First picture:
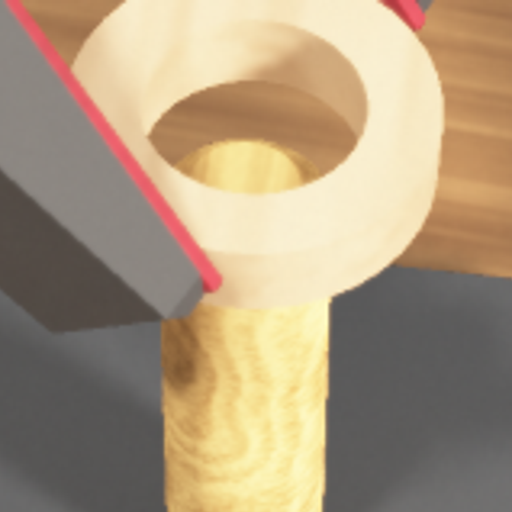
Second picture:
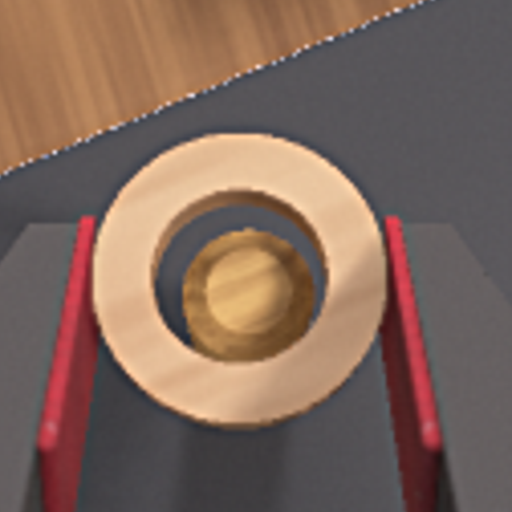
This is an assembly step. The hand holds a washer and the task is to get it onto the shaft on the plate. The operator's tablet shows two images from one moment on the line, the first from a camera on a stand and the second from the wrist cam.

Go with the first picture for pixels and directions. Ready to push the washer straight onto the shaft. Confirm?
Yes. It's lined up and straight, so slide it straight on.
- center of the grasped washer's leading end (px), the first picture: [252, 165]
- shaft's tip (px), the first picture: [244, 185]
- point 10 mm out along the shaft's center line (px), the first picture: [244, 75]
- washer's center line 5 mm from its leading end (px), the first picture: [253, 111]
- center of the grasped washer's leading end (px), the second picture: [239, 287]
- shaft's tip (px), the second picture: [248, 291]
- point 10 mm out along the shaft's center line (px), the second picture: [249, 271]
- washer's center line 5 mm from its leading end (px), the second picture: [239, 276]
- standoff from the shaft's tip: 1.2 mm
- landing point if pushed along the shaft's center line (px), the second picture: [239, 290]
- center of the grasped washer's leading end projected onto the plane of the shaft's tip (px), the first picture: [252, 178]
